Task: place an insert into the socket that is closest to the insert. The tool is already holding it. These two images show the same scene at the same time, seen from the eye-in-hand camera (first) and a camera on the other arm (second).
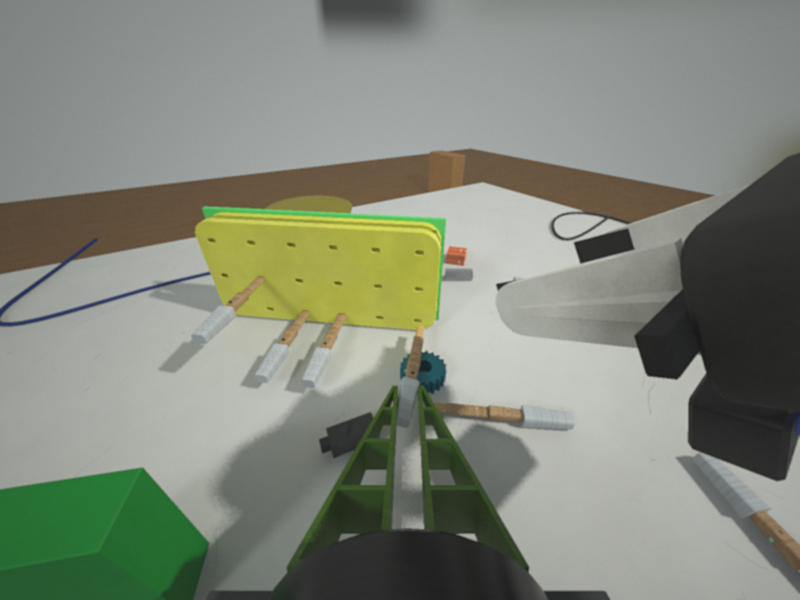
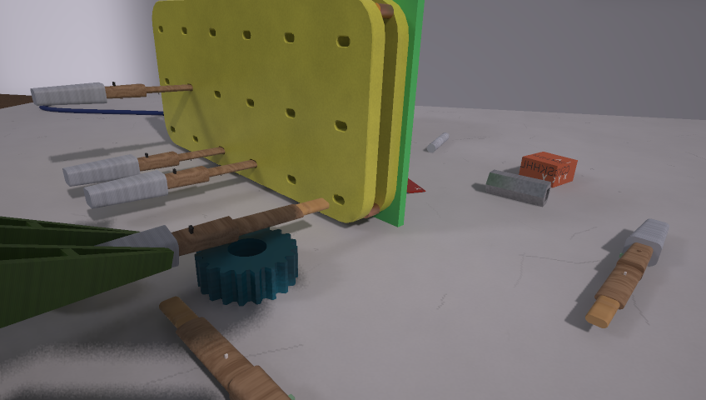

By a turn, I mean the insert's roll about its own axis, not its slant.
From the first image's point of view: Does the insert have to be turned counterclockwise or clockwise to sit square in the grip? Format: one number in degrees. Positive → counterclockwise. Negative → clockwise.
13.6
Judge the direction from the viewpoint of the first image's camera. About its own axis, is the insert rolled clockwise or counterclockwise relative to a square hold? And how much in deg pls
clockwise, 13.6 degrees
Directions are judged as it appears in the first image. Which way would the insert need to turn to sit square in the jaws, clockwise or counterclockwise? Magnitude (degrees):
counterclockwise, 13.6 degrees
